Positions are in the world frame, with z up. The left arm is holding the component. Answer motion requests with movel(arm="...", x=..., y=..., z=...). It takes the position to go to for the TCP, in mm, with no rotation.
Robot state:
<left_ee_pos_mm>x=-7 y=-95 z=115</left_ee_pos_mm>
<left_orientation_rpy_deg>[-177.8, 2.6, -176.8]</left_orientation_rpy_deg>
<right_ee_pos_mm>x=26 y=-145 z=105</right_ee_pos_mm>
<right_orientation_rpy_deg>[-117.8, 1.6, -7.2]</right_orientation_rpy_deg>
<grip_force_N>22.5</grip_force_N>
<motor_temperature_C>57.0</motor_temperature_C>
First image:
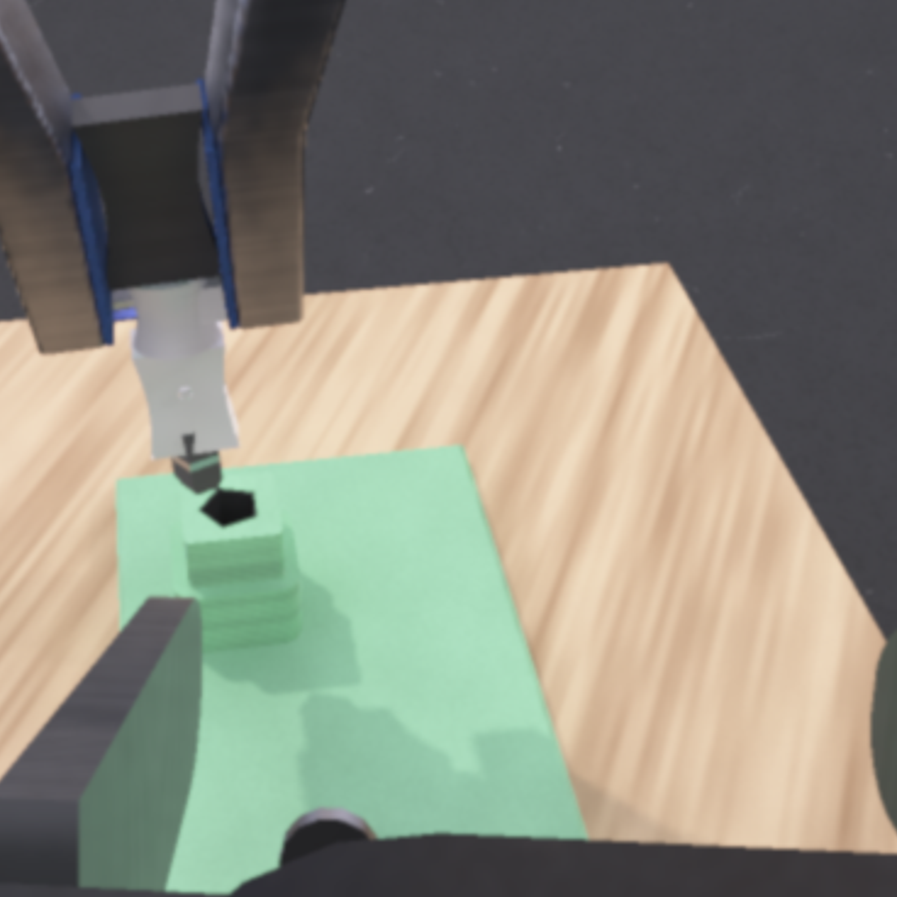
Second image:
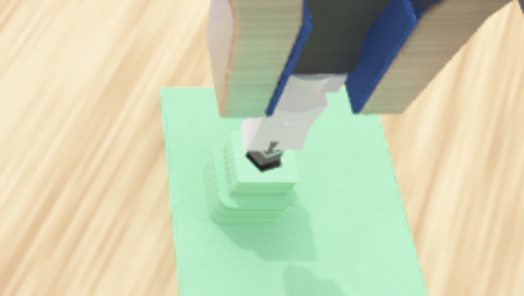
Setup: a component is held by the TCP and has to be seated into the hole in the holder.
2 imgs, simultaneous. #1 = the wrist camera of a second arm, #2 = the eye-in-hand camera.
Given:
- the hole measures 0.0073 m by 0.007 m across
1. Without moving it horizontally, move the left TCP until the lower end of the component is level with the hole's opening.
movel(arm="left", x=-7, y=-95, z=107)
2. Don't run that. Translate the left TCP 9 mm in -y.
movel(arm="left", x=-7, y=-104, z=115)
